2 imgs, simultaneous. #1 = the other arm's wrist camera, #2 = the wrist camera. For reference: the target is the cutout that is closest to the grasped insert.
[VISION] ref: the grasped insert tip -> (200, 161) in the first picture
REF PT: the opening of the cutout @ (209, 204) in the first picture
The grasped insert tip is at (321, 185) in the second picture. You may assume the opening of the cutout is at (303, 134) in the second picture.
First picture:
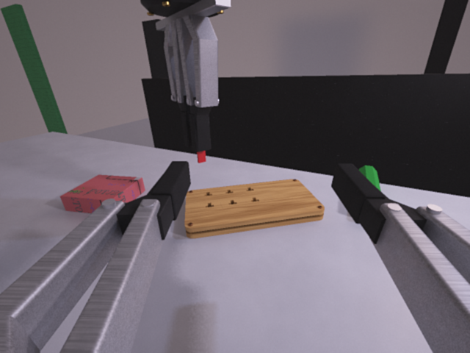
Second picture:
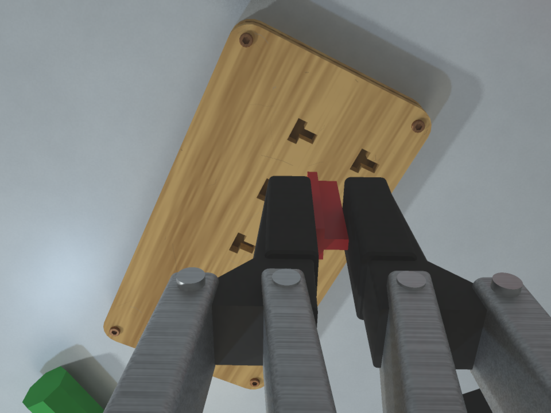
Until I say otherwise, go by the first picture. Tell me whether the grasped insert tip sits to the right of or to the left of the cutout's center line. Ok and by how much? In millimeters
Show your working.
Leading end at (200, 161), cutout at (209, 204)
Gap along the axis ≈ 50.6 mm
Pushed straight in, it lands at (205, 205)
Its miss has a component of 4.1 px to the left
Scale that way ≈ 0.94 px/mm
Offset = 4.1 / 0.94 = 4.4 mm
Answer: 4.4 mm left
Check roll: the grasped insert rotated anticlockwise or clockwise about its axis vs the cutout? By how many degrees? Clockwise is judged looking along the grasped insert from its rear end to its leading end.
25 degrees anticlockwise
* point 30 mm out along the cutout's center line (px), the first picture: (207, 179)
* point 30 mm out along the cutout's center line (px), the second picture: (308, 168)
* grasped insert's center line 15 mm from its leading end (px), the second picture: (325, 212)
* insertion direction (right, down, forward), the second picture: [0.01, -0.46, 0.89]
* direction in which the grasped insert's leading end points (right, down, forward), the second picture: [0.01, -0.47, 0.88]
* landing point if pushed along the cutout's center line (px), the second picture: (310, 124)
